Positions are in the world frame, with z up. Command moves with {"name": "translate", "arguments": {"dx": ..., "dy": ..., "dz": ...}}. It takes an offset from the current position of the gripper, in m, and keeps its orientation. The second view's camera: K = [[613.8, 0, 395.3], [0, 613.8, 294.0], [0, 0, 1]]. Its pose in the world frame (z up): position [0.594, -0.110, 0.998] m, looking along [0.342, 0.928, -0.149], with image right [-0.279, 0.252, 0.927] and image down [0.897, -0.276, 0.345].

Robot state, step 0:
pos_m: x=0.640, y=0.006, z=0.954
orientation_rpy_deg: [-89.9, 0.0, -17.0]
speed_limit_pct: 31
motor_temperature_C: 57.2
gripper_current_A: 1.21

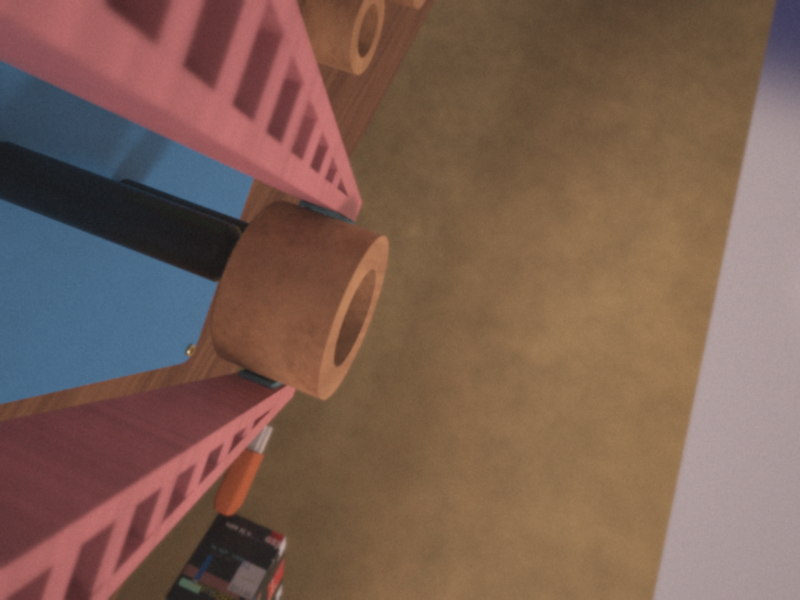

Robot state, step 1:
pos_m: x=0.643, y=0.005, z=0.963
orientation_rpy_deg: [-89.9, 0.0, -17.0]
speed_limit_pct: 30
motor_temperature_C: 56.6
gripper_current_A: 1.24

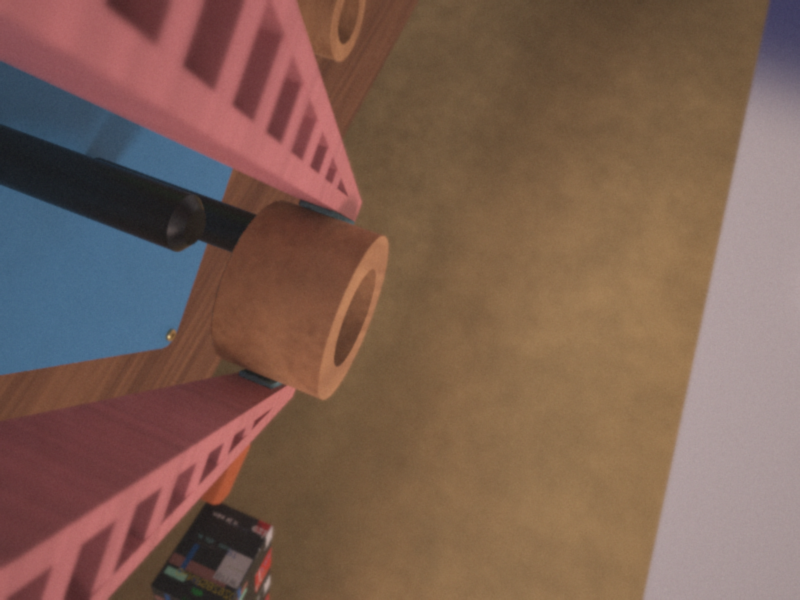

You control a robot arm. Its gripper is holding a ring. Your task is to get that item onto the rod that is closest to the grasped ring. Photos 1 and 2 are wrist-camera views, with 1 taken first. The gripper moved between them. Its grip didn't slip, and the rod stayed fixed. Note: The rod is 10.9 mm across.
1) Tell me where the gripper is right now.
x=0.643, y=0.005, z=0.963
